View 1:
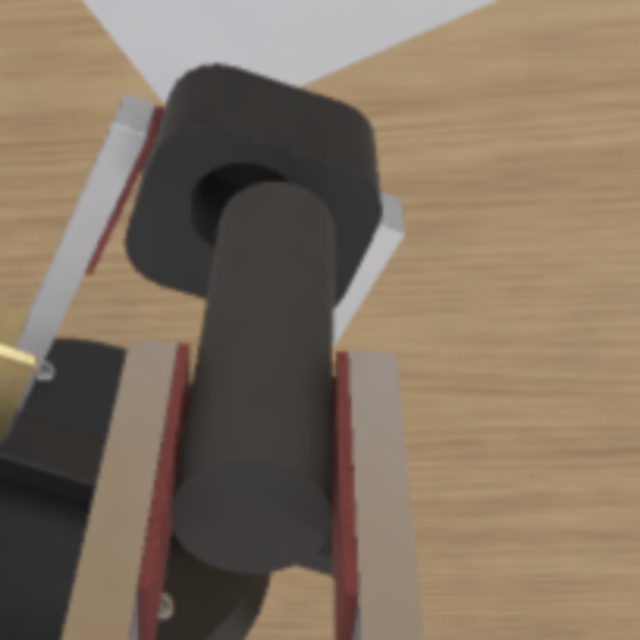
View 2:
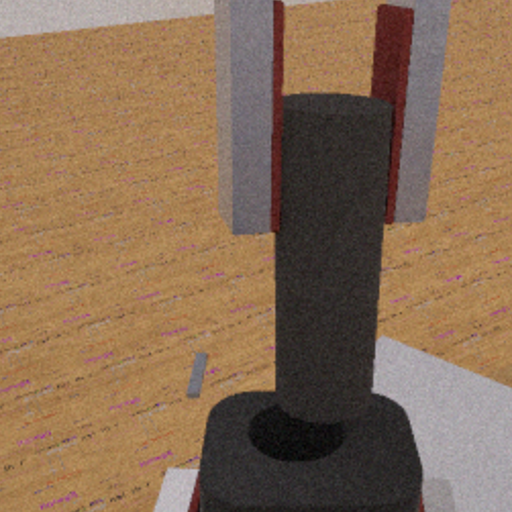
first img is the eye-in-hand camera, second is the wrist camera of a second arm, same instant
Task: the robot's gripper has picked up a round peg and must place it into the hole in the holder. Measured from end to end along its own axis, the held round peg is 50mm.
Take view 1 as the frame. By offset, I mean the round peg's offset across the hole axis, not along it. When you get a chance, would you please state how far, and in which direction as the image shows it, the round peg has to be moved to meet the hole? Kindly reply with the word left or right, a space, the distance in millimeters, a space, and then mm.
left 5 mm
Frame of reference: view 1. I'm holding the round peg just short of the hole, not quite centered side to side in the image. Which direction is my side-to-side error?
Rightward.
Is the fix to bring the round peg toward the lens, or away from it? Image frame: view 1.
Away from the lens, 1 mm.
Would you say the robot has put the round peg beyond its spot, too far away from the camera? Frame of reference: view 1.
No
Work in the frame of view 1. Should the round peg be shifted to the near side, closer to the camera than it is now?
No
